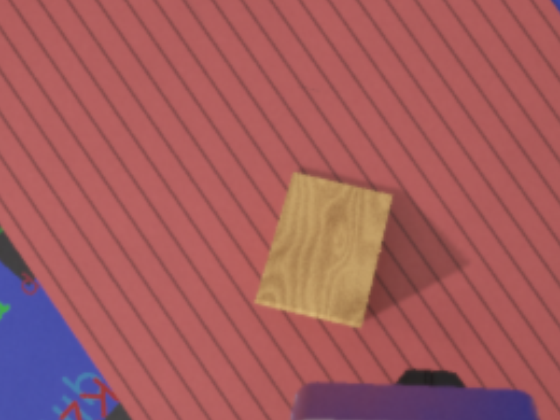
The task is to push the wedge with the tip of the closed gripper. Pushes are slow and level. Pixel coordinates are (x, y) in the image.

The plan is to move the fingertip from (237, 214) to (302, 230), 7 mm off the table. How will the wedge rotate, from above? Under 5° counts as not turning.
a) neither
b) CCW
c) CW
c
